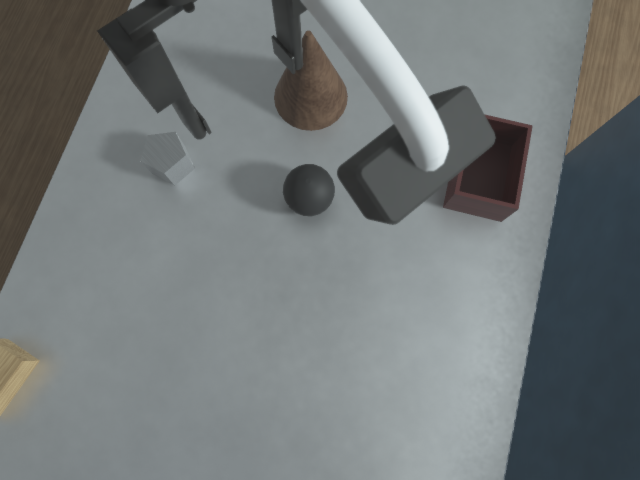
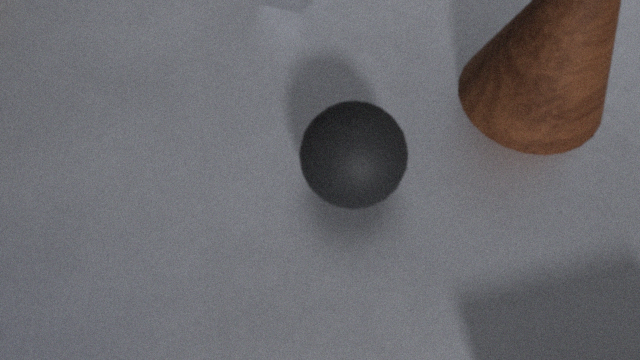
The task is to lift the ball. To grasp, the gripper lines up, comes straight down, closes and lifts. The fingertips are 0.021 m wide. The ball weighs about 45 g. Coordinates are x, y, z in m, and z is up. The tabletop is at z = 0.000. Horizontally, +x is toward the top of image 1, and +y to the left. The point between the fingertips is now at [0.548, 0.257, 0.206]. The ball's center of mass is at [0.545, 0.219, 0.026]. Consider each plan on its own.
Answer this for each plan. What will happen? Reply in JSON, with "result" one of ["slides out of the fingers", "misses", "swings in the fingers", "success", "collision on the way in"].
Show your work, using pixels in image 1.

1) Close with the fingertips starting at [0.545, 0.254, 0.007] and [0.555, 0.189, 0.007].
Open fingertips: [276, 196] and [337, 187]
Their height above the table: 0.007 m
Way in: clear.
The fingers overlap it by 0.045 m from their tips.
Width at the pads: 0.051 m
Once gripped, the pads press on it about 5° from head-on.
Weight: about 45 g
Center of mass: [308, 190], 0.006 m horizontally from the middle of where it's gripped
The pads can hold that.
Answer: {"result": "success"}

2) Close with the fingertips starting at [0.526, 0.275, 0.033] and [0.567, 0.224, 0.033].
Open fingertips: [252, 206] and [303, 167]
Their height above the table: 0.033 m
Way in: a finger hits the ball at [310, 168].
Answer: {"result": "collision on the way in"}

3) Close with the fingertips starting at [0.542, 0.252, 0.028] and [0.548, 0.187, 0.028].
Open fingertips: [276, 192] and [340, 186]
Their height above the table: 0.028 m
Way in: clear.
The fingers overlap it by 0.024 m from their tips.
Width at the pads: 0.051 m
Once gripped, the pads press on it about 10° from head-on.
Weight: about 45 g
Center of mass: [308, 190], 0.000 m horizontally from the middle of where it's gripped
The pads can hold that.
Answer: {"result": "success"}

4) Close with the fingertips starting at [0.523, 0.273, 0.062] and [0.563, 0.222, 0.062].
Open fingertips: [249, 199] and [304, 158]
Their height above the table: 0.062 m
Way in: clear.
Between the pads: nothing. They close 0.011 m short of it.
Answer: {"result": "misses"}

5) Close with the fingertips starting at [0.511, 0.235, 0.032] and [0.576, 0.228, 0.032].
Open fingertips: [292, 220] and [300, 159]
Their height above the table: 0.032 m
Way in: clear.
The fingers overlap it by 0.020 m from their tips.
Width at the pads: 0.049 m
Once gripped, the pads press on it about 15° from head-on.
Weight: about 45 g
Center of mass: [308, 190], 0.012 m horizontally from the middle of where it's gripped
The pads can hold that.
Answer: {"result": "success"}

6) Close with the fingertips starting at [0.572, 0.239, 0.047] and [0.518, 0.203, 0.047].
Open fingertips: [288, 156] and [325, 209]
Their height above the table: 0.047 m
Way in: clear.
The fingers overlap it by 0.005 m from their tips.
They meet a corner or a slope.
That's too steep for friction to hold.
Answer: {"result": "slides out of the fingers"}

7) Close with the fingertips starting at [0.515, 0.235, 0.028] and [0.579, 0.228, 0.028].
Open fingertips: [292, 218] and [300, 157]
Their height above the table: 0.028 m
Way in: clear.
The fingers overlap it by 0.024 m from their tips.
Width at the pads: 0.051 m
Once gripped, the pads press on it about 10° from head-on.
Weight: about 45 g
Center of mass: [308, 190], 0.012 m horizontally from the middle of where it's gripped
The pads can hold that.
Answer: {"result": "success"}
